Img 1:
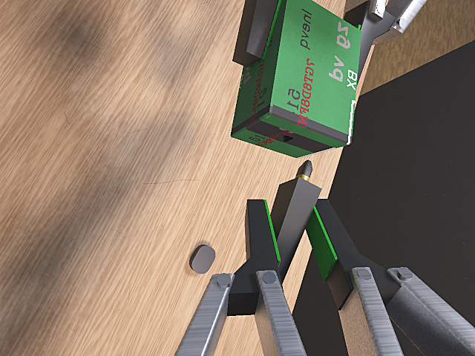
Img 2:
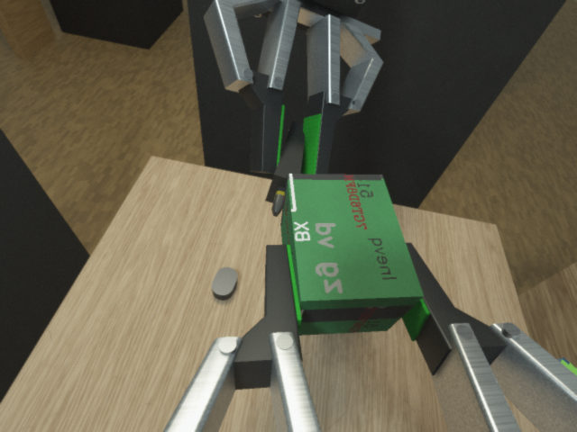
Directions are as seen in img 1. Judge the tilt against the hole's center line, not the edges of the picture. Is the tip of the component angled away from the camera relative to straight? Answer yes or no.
yes
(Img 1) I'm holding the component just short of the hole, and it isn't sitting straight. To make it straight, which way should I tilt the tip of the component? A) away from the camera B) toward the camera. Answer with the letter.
B
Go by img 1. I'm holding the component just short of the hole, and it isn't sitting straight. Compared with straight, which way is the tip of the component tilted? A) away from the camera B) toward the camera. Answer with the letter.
A
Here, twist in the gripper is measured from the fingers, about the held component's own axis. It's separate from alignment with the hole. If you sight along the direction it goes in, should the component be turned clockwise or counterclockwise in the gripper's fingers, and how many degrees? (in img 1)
Counterclockwise, 12 degrees
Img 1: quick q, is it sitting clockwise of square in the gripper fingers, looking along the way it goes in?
yes
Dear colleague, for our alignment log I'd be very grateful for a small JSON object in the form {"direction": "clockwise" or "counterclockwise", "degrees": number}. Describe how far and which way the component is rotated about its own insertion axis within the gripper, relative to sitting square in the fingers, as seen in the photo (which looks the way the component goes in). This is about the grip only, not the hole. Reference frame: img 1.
{"direction": "clockwise", "degrees": 12}
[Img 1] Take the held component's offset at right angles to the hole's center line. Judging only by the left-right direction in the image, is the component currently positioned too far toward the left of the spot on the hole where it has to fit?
No
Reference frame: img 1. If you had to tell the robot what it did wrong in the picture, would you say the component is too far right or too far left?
I'd say it's too far right.
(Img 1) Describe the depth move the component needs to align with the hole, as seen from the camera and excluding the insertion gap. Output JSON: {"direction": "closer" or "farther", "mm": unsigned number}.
{"direction": "closer", "mm": 25.0}
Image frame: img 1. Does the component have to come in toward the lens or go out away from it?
in
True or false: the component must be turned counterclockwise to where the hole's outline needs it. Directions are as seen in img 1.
False
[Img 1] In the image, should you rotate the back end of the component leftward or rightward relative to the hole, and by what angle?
Rightward, 11°
